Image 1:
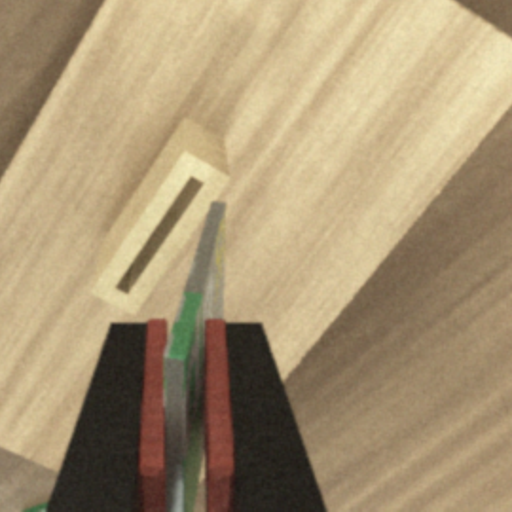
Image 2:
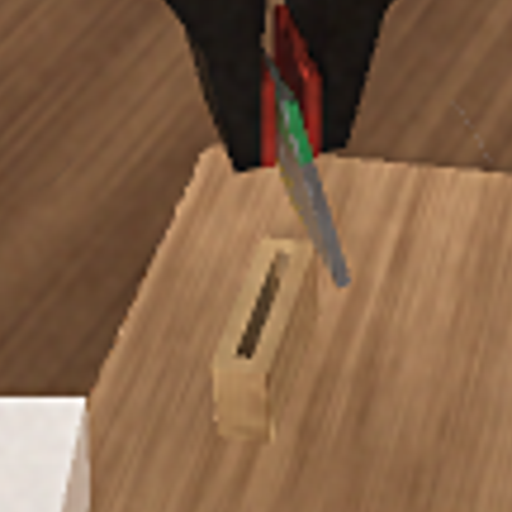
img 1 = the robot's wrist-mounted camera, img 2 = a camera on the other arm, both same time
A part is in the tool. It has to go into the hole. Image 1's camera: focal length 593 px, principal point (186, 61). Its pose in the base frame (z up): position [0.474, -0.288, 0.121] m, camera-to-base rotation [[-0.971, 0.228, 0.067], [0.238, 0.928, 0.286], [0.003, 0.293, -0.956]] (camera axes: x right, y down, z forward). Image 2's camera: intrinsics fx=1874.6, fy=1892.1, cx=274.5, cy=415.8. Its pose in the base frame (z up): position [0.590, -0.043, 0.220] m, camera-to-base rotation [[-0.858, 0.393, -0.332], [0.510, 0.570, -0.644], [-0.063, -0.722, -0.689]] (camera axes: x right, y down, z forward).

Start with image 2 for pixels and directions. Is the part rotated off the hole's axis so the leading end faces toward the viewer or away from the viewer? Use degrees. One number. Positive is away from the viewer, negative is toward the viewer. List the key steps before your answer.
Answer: If it were straight, the part would be seen about 52° from end-on
It's seen about 53° from end-on
Its tail end leans 53 - 52 = 1° away from the viewer, so its leading end points toward the viewer
Answer: -1
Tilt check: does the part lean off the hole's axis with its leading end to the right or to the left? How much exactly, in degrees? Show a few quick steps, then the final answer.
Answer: Leading end at (320, 242)
20 mm back along its center line: (285, 132)
If it were straight, that would be at (313, 129)
The difference has a component of 27.9 px to the left
At about 7.11 px/mm, that's 27.9 / 7.11 = 3.9 mm
Its tail end leans asin(3.9 / 20) = 11° that way, so its leading end points to the right
Answer: right, 11 deg
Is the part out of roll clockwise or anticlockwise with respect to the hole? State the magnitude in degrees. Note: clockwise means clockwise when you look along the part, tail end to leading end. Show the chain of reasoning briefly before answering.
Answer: Across its leading end, its midline runs from (313, 245) to (326, 239)
Matched to the hole, that would run from (313, 242) to (326, 242)
So it's rolled about 31° anticlockwise
Answer: anticlockwise, 31 deg
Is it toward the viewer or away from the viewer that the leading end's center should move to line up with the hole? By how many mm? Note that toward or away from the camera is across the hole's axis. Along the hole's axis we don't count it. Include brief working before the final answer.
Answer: Image 2: leading end at (320, 242), hole at (264, 303)
Image 1: leading end at (217, 275), hole at (158, 237)
Let g be the gap along the axis, d the offset away from image 2's camera, and s the offset to the right in image 2
s ≈ 9.0 mm
In image 2 it looks 8.1 mm out along the axis: 0.76 g + 0.64 d - 0.01 s = 8.1
In image 1 it looks 4.9 mm out along the axis: 0.55 g - 0.82 d + 0.15 s = 4.9
Solving: g = 9.2 mm, d = 1.9 mm
Answer: toward, 1.9 mm
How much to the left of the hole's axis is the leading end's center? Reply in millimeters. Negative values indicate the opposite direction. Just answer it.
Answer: -9.0
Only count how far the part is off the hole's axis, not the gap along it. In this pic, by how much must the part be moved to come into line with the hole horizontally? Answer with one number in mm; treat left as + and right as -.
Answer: +9.0 mm
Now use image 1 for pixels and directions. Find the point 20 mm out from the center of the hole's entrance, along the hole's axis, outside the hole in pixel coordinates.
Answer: (151, 325)
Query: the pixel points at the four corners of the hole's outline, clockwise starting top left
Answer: (191, 175), (204, 183), (127, 294), (114, 288)
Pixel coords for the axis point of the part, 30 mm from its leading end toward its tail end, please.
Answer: (178, 446)
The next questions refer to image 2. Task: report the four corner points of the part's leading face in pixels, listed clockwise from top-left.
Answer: (290, 203), (303, 198), (352, 284), (338, 289)
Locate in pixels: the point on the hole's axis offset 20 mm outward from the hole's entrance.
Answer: (255, 195)
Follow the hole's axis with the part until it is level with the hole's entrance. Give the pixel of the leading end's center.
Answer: (323, 290)
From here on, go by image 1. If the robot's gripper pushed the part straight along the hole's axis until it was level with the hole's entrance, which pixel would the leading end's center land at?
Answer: (214, 239)
